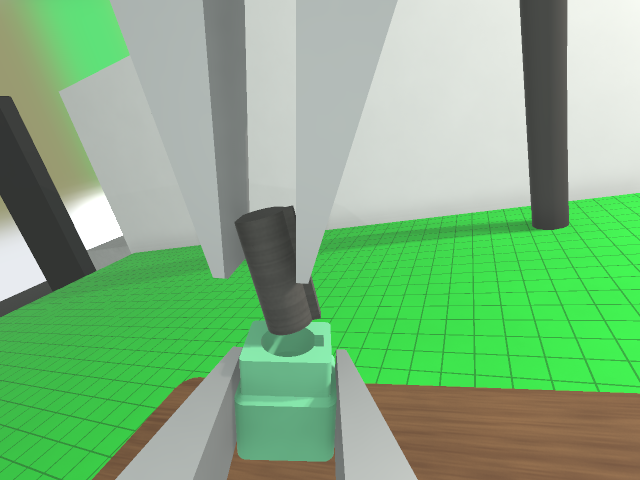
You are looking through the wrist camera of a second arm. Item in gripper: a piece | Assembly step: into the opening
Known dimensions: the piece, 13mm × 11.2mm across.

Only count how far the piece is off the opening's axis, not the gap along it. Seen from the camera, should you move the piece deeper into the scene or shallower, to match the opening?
Shallower
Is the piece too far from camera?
Yes
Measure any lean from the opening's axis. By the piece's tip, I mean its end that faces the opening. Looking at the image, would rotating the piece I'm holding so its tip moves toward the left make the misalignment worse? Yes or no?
No
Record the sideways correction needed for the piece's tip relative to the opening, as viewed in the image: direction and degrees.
Left, 15°
